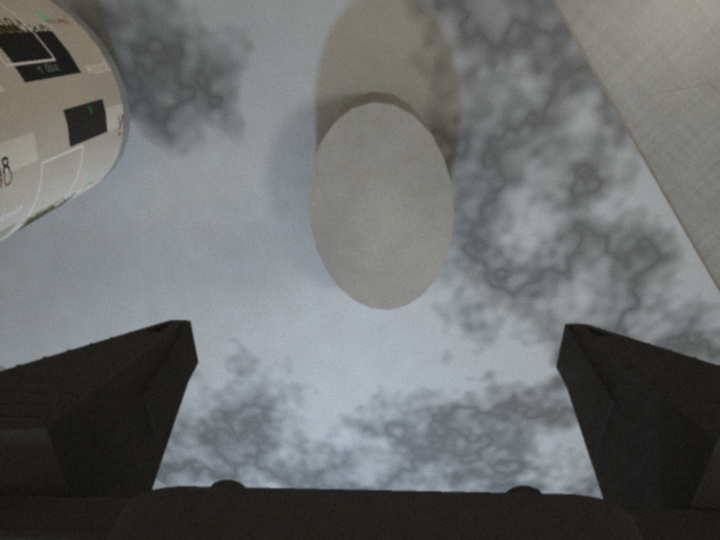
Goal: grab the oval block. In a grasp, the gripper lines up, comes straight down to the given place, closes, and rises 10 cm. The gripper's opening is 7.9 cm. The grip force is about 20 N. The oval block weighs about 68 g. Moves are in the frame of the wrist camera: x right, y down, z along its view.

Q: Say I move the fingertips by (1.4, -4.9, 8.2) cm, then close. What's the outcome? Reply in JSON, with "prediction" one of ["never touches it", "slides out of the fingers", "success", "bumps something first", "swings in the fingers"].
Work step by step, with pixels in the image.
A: Open fingertips: (302, 182) and (509, 182)
Their height above the table: 0.3 cm
Way in: clear.
The fingers overlap it by 2.3 cm from their tips.
Width at the pads: 4.9 cm
Once gripped, the pads press on it head-on.
Weight: about 68 g
Center of mass: (381, 204), 0.5 cm horizontally from the middle of where it's gripped
The pads can hold that.
Answer: {"prediction": "success"}

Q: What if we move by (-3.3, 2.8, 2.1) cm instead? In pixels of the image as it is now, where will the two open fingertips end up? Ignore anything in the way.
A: (95, 438) and (397, 443)

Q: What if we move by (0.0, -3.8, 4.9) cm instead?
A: (245, 199) and (497, 199)

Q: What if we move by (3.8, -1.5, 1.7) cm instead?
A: (366, 272) and (685, 274)

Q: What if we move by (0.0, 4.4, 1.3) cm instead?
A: (212, 511) and (537, 518)

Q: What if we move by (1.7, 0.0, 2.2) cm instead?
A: (285, 329) and (590, 332)

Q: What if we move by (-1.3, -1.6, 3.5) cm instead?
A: (189, 268) and (464, 270)
